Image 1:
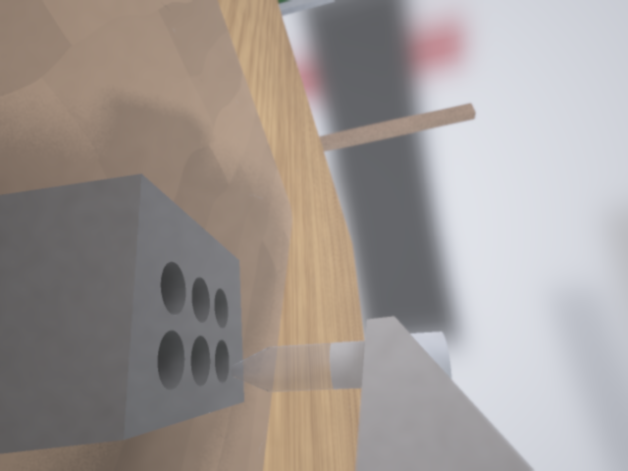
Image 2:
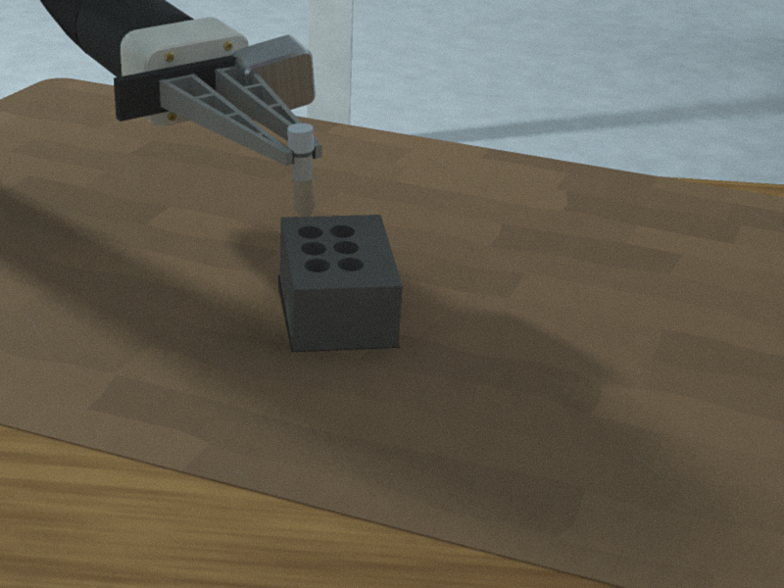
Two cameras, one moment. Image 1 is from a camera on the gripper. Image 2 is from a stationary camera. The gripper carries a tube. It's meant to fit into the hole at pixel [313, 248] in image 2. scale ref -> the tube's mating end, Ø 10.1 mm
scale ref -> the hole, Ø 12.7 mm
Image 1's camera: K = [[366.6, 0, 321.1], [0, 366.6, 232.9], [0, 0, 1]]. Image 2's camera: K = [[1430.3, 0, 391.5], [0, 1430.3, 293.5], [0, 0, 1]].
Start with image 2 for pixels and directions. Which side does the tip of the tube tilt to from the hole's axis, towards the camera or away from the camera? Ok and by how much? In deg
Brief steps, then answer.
If it were straight, the tube would be seen about 61° from end-on
It's seen about 64° from end-on
Its back end leans 64 - 61 = 3° away from the camera, so its tip points towards the camera
=> 3° towards
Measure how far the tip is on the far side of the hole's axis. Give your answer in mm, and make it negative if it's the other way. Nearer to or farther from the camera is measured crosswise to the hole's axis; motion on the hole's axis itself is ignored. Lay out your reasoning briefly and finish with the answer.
Image 2: tip at (305, 222), hole at (313, 248)
Image 1: tip at (233, 370), hole at (201, 360)
Let g be the gap along the axis, d the offset away from image 2's camera, and s the offset to the right in image 2
s ≈ -4.5 mm
In image 2 it looks 12.6 mm out along the axis: 0.86 g + 0.5 d = 12.6
In image 1 it looks 7.2 mm out along the axis: 0.92 g - 0.37 d + 0.07 s = 7.2
Solving: g = 10.8 mm, d = 6.6 mm
=> 6.6
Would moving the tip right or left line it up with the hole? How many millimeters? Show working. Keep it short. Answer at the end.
Tip at (305, 222), hole at (313, 248)
Gap along the axis ≈ 10.8 mm
Pushed straight in, it lands at (304, 241)
Its miss has a component of 9.2 px left
Scale that way ≈ 2.05 px/mm
Offset = 9.2 / 2.05 = 4.5 mm
=> 4.5 mm right
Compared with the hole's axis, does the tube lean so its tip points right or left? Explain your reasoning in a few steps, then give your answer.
Tip at (305, 222)
30 mm back along its center line: (302, 165)
If it were straight, that would be at (306, 167)
The difference has a component of 4.5 px left
At about 2.1 px/mm, that's 4.5 / 2.1 = 2.1 mm
Its back end leans asin(2.1 / 30) = 4° that way, so its tip points right
=> right
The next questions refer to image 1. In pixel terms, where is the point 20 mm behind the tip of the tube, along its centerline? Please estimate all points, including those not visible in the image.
(315, 366)
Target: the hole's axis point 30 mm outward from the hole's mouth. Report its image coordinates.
(314, 346)
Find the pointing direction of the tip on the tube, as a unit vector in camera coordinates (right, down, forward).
[-0.99, 0.10, 0.13]
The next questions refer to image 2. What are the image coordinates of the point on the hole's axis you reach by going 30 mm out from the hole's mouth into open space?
(315, 194)
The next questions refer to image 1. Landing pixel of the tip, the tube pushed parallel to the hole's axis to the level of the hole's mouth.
(189, 376)
